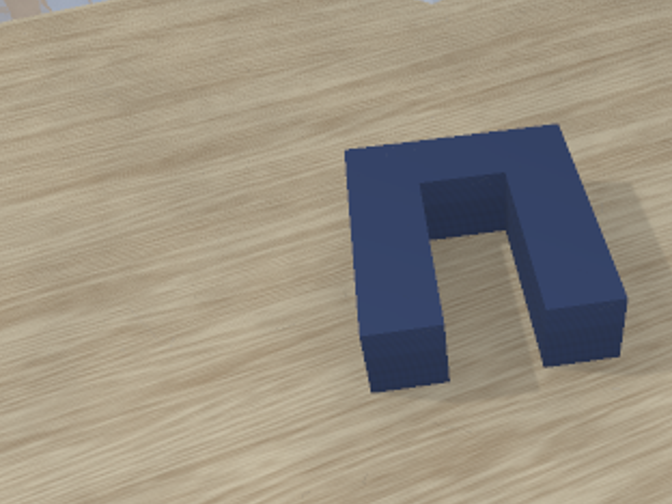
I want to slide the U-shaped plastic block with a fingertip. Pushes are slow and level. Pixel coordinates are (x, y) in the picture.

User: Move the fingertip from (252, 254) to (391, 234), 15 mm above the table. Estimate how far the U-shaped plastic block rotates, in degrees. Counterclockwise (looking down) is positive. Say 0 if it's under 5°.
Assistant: 0
